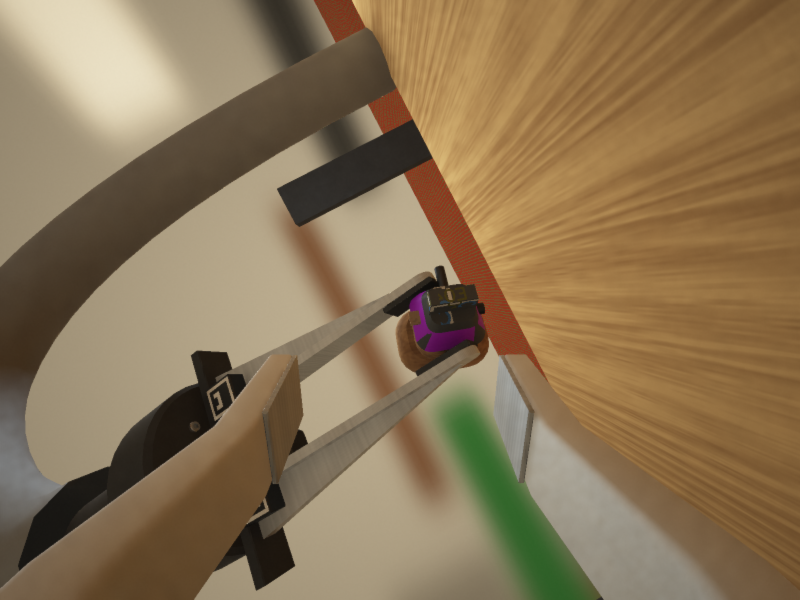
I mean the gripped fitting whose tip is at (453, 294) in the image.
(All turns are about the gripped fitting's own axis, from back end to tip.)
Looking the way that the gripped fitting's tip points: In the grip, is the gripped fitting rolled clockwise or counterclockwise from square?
counterclockwise
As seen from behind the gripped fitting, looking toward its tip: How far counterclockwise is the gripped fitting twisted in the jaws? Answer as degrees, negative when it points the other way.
+17
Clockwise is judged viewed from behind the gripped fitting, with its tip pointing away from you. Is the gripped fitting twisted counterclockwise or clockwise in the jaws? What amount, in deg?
counterclockwise, 17°
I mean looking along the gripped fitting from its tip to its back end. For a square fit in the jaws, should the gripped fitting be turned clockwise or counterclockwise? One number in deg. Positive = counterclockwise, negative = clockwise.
+17
